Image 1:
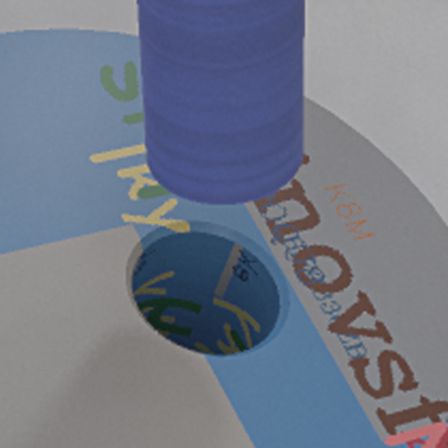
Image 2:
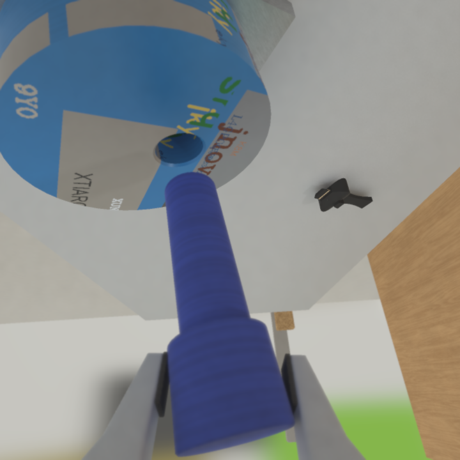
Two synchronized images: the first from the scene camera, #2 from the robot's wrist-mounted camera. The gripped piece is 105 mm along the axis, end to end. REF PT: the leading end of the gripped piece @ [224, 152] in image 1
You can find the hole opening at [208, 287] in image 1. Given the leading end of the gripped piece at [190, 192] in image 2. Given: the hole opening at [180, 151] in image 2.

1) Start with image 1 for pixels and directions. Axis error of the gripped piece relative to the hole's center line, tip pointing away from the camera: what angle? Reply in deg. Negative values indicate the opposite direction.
-4

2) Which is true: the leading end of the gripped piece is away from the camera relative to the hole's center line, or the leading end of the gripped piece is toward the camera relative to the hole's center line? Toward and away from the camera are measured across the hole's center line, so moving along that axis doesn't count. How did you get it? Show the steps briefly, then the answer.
Image 1: tip at [224, 152], hole at [208, 287]
Image 2: tip at [190, 192], hole at [180, 151]
Let g be the gap along the axis, d the offset away from image 1's camera, and s the offset to the right in image 1
s ≈ -6.0 mm
In image 1 it looks 21.4 mm out along the axis: 0.65 g + 0.76 d + 0.01 s = 21.4
In image 2 it looks 20.5 mm out along the axis: 0.8 g - 0.18 d + 0.57 s = 20.5
Solving: g = 30.4 mm, d = 2.2 mm
Answer: Away
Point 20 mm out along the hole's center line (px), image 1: [238, 215]
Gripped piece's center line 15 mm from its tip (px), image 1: [222, 79]
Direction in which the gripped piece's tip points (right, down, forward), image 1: [0.06, 0.66, 0.75]
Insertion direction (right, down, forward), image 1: [-0.21, 0.52, 0.83]
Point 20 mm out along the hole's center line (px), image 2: [187, 181]
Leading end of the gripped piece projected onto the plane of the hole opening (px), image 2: [179, 144]
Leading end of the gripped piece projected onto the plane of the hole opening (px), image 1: [180, 265]

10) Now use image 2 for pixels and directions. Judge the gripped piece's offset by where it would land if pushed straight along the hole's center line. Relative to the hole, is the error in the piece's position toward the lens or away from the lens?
Toward the lens

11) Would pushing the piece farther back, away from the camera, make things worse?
No
